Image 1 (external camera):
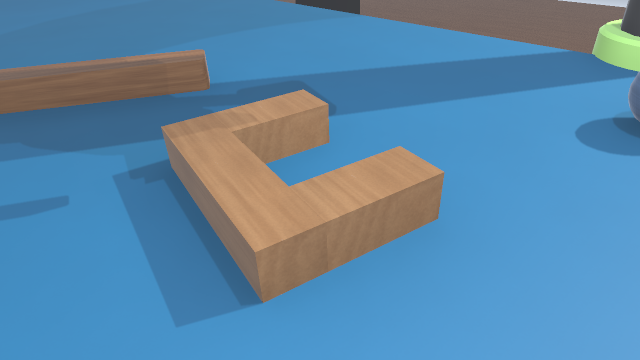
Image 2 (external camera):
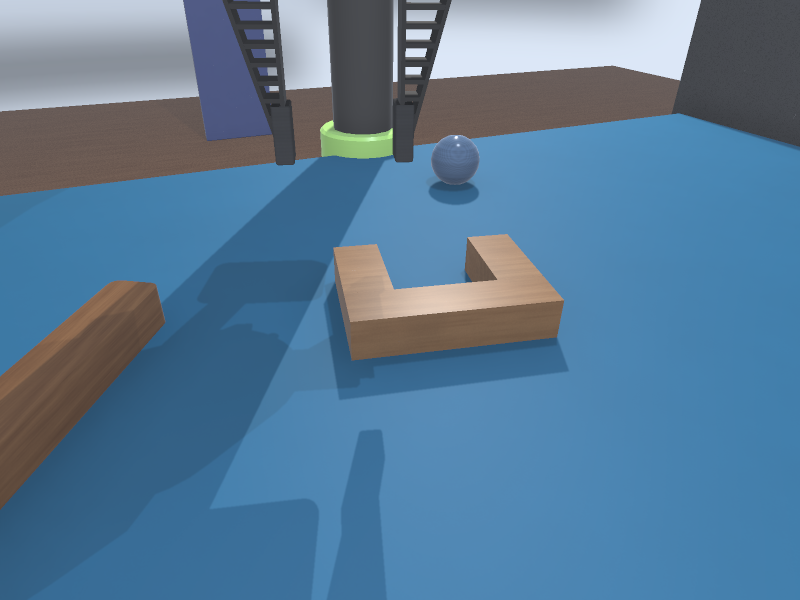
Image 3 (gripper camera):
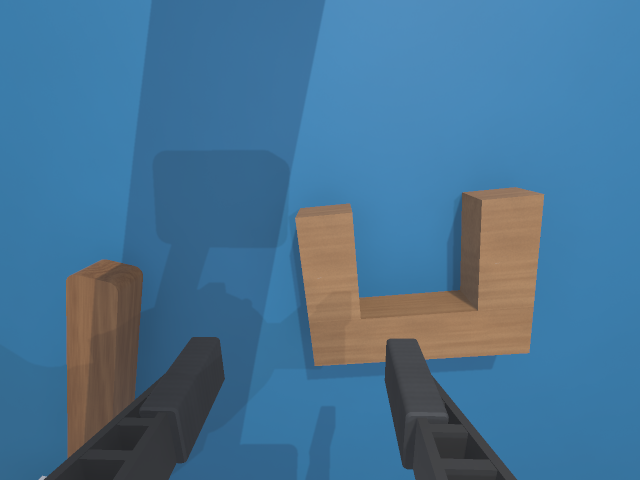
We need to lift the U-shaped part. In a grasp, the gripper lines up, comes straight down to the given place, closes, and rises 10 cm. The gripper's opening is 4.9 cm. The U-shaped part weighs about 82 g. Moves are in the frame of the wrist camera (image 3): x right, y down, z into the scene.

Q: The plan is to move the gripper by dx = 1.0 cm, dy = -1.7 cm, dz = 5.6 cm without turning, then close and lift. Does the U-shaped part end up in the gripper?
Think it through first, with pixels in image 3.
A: Open fingertips: (278, 280) and (382, 280)
Their height above the table: 2.8 cm
Way in: clear.
Between the pads: nothing. They close 0.4 cm short of it.
Answer: No

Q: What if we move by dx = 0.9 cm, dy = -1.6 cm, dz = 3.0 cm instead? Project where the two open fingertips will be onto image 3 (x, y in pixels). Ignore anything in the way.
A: (267, 290) and (391, 290)

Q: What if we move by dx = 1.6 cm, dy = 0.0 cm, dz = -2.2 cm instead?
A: (264, 394) and (475, 397)

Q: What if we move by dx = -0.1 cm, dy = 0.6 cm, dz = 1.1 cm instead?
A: (231, 363) and (377, 365)

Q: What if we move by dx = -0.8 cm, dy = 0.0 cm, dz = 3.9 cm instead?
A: (232, 324) and (347, 325)
